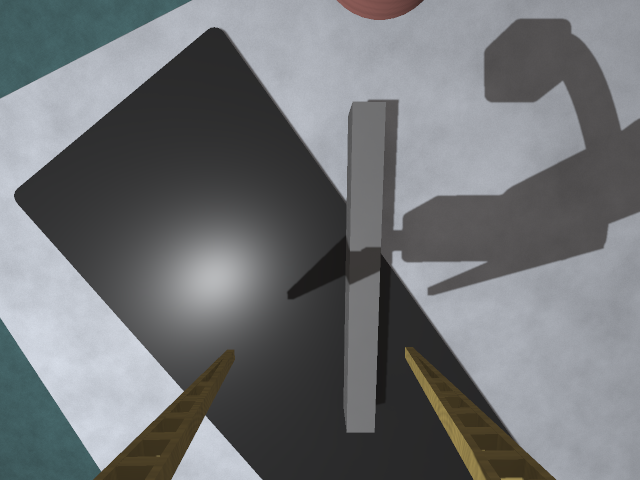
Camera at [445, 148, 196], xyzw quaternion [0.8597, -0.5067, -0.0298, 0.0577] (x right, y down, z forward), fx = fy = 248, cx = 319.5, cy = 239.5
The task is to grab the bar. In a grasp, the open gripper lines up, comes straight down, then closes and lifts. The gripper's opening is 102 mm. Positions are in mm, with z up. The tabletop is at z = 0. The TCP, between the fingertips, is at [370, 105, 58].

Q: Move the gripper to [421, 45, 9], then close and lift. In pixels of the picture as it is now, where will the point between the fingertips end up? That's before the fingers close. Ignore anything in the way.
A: [417, 297]

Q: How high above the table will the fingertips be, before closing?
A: 9 mm

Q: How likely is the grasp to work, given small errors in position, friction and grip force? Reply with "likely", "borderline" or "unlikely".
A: unlikely

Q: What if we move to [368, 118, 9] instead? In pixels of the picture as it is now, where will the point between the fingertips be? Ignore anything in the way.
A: [305, 311]

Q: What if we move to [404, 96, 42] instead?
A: [358, 302]
